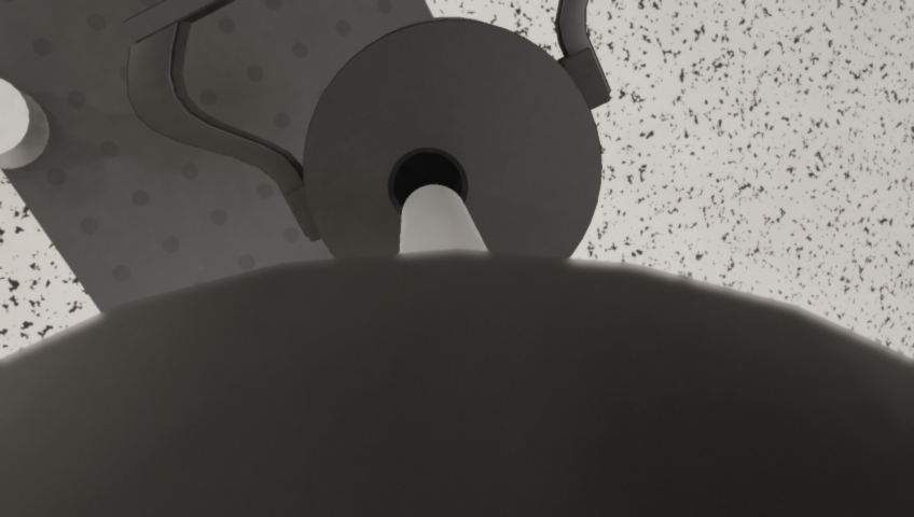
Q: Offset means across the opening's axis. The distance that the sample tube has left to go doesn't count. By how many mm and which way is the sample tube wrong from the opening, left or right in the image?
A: 1.4 mm right
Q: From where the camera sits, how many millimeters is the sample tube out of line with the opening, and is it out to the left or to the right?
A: 1.4 mm, to the right
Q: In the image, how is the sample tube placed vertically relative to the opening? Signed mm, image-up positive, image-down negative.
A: -6.4 mm
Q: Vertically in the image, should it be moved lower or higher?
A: Higher
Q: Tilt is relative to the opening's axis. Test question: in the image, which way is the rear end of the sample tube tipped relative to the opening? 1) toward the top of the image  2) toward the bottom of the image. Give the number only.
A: 1
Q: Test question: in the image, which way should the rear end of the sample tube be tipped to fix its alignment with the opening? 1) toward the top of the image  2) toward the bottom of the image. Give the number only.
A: 2
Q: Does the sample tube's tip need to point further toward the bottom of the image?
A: No
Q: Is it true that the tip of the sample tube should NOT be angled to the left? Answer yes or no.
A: yes
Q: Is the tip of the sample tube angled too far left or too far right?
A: Too far left
